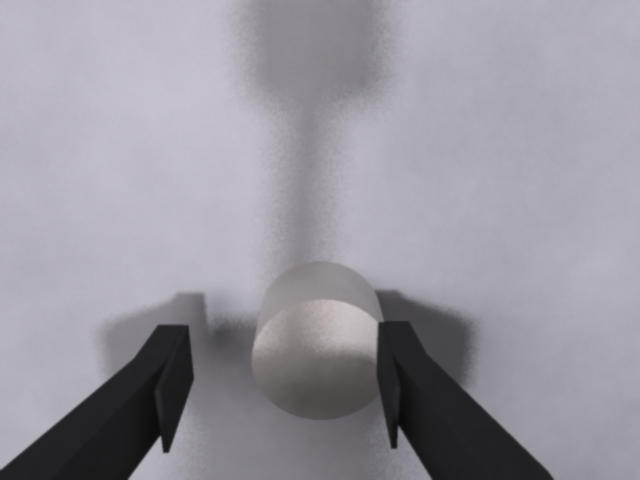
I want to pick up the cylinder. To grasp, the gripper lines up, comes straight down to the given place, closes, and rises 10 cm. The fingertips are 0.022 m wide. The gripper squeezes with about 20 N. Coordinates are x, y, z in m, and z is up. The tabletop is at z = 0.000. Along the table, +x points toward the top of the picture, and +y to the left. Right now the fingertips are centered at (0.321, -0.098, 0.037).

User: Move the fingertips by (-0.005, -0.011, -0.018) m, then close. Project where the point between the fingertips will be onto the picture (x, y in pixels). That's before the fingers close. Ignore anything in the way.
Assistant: (316, 336)

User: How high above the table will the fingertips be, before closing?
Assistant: 0.019 m

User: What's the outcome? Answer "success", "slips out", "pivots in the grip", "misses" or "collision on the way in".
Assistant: success

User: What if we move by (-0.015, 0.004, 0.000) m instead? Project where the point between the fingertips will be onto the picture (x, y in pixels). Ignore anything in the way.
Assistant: (274, 386)

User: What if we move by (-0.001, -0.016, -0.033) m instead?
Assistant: (326, 307)
